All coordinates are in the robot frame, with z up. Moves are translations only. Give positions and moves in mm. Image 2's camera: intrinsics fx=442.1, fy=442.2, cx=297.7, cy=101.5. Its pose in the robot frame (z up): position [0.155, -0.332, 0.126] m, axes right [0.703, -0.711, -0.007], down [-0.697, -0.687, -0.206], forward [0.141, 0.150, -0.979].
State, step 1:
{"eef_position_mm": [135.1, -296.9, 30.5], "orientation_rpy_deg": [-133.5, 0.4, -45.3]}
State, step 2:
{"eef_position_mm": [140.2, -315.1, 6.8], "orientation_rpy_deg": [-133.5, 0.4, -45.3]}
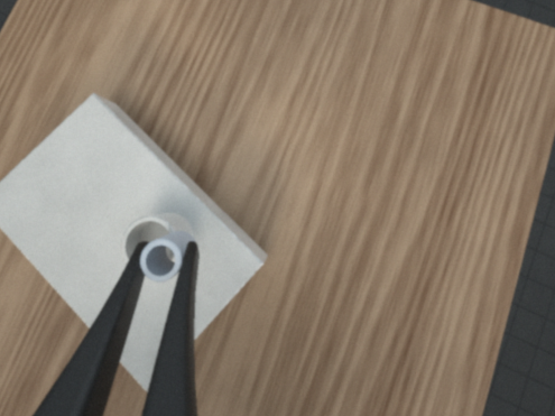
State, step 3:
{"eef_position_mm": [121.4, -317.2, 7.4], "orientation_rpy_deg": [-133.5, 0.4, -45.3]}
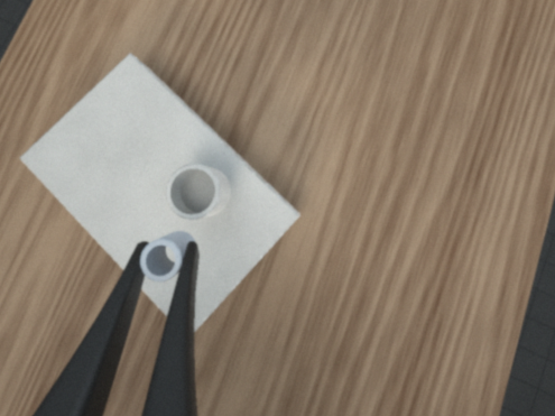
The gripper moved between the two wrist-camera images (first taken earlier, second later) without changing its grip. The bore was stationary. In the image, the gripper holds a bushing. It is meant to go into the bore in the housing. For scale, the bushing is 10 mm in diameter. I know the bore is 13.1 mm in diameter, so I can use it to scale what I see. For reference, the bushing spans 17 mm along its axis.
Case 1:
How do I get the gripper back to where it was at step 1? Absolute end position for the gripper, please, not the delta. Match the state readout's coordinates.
[135.1, -296.9, 30.5]
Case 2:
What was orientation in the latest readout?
[-133.5, 0.4, -45.3]
